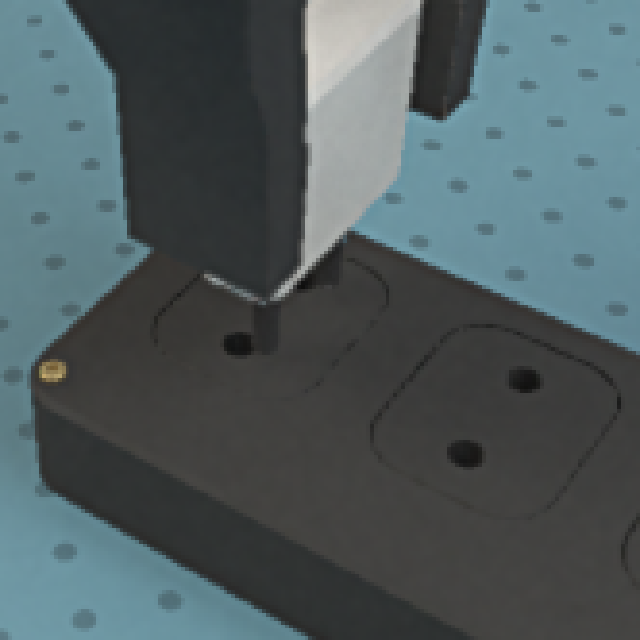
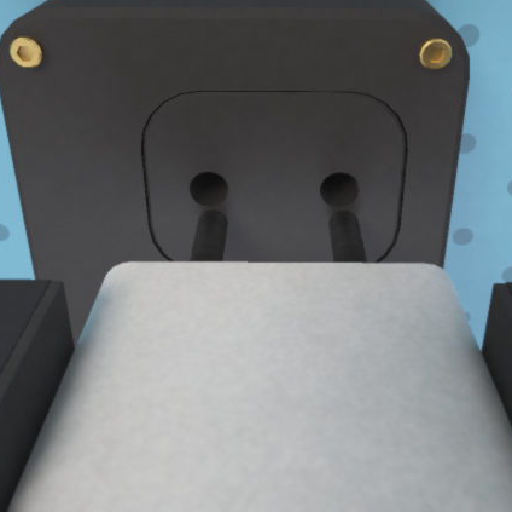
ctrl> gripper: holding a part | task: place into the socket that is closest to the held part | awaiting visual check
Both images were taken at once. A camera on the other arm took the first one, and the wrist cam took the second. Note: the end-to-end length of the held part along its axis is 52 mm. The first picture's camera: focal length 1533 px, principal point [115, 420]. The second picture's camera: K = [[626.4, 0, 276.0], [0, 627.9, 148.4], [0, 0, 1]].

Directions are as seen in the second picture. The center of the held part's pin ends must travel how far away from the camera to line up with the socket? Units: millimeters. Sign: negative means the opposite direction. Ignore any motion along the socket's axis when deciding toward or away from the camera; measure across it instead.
-4
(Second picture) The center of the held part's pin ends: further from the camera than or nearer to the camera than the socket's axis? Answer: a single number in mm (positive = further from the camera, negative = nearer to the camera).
4
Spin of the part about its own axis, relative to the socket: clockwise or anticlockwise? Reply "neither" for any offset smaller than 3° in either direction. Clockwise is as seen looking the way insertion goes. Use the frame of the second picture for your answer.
neither
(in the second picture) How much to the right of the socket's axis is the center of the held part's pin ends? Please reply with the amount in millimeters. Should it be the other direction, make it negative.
1
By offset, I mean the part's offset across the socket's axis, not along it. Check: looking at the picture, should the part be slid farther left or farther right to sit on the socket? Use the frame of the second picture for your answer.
Farther left
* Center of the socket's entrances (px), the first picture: [271, 311]
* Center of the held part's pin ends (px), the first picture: [296, 313]
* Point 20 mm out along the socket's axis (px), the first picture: [276, 218]
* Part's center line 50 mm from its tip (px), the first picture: [316, 53]
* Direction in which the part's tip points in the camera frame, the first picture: [0.03, 0.68, 0.73]
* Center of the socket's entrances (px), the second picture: [274, 189]
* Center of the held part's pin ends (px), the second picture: [278, 221]
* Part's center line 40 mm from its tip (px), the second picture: [277, 458]
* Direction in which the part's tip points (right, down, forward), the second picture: [0.01, -0.42, 0.91]
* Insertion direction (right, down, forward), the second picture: [0.01, -0.42, 0.91]
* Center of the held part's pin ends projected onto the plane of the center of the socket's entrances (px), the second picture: [278, 216]
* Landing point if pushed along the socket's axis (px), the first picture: [296, 319]
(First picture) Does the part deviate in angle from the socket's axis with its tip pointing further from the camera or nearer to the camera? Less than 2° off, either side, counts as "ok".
ok
